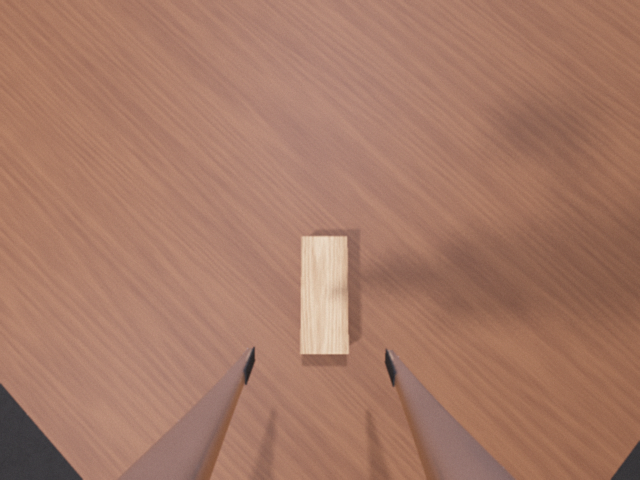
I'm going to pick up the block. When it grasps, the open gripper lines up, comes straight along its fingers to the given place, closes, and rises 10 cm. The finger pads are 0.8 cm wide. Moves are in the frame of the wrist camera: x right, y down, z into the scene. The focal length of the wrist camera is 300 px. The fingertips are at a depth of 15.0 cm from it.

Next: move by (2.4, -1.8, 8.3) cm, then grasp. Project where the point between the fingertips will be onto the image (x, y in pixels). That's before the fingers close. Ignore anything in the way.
(351, 290)

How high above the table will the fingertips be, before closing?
1.4 cm

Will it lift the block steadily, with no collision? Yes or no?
No

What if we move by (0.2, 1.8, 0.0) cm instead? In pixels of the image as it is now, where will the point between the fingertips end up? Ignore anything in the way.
(323, 390)

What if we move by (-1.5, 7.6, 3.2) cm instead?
(295, 459)

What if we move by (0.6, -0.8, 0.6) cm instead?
(330, 334)

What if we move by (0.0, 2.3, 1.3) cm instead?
(320, 387)

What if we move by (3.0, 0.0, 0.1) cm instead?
(379, 353)

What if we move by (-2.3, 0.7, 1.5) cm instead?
(278, 357)

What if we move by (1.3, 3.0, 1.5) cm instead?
(343, 399)

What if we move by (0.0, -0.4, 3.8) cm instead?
(320, 325)
